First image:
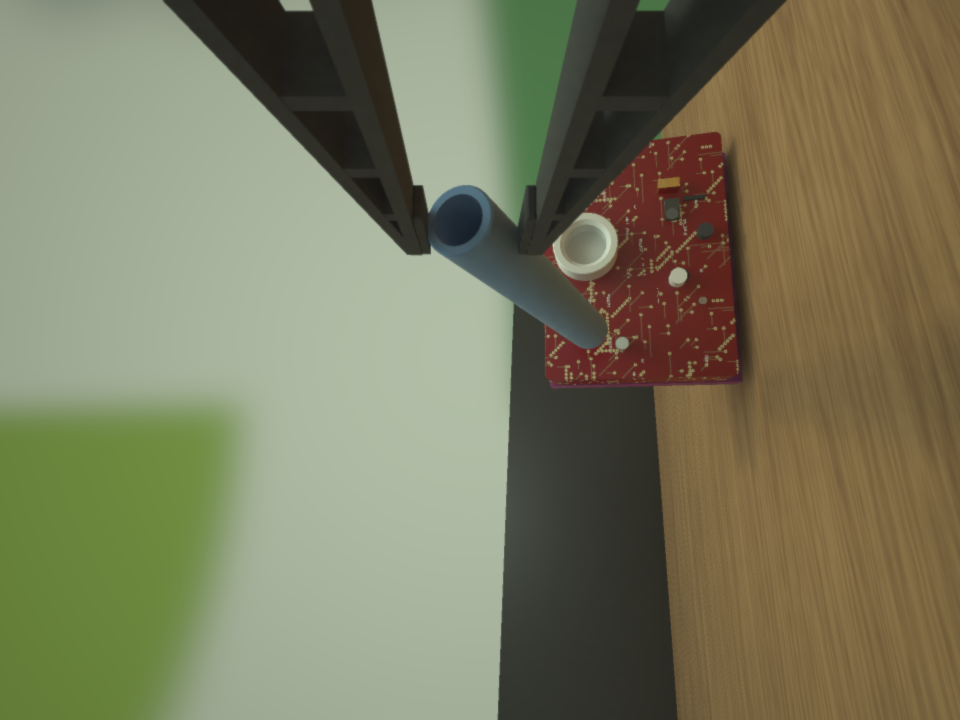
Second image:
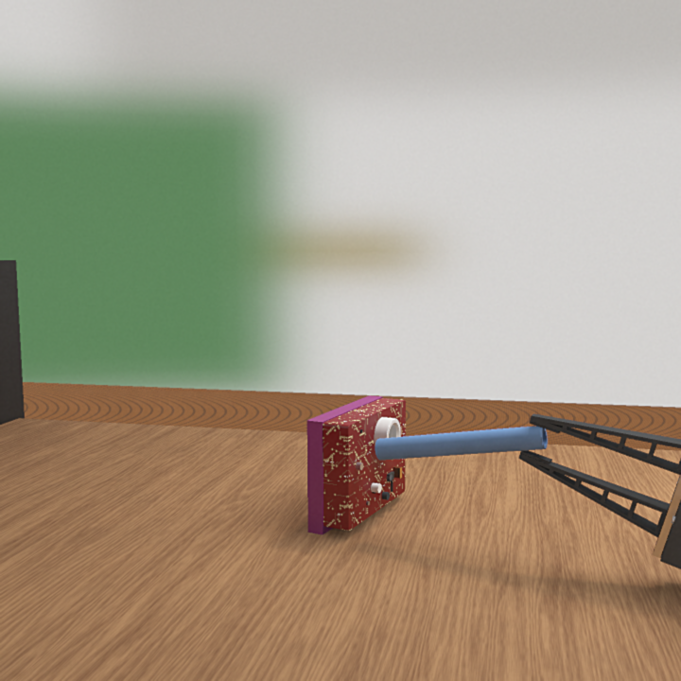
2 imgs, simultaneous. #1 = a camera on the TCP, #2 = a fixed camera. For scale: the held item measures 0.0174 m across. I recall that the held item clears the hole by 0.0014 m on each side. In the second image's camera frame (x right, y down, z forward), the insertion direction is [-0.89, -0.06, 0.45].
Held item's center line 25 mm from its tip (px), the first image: (575, 318)
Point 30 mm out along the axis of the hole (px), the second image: (426, 440)
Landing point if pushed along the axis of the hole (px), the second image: (372, 448)

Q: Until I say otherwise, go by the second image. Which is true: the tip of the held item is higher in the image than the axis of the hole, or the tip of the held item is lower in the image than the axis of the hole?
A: Lower

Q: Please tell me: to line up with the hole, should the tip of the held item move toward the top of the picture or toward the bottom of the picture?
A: Up
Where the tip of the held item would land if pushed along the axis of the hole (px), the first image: (589, 332)

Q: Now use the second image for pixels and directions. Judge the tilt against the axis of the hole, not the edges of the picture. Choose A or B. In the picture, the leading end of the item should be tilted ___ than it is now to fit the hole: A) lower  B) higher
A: B

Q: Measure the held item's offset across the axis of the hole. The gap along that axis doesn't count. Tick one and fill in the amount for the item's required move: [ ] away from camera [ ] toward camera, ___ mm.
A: Away from camera, 42 mm

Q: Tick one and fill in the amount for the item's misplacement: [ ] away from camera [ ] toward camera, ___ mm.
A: Toward camera, 42 mm
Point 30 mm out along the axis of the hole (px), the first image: (581, 218)
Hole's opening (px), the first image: (585, 242)
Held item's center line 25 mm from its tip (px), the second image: (408, 447)
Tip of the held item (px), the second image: (379, 449)
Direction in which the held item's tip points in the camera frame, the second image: [-0.88, 0.12, 0.46]
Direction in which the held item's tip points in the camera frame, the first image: [0.42, 0.15, 0.90]

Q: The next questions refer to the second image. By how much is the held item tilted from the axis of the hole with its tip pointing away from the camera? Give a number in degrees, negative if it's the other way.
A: 2
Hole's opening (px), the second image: (394, 436)
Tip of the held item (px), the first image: (588, 330)
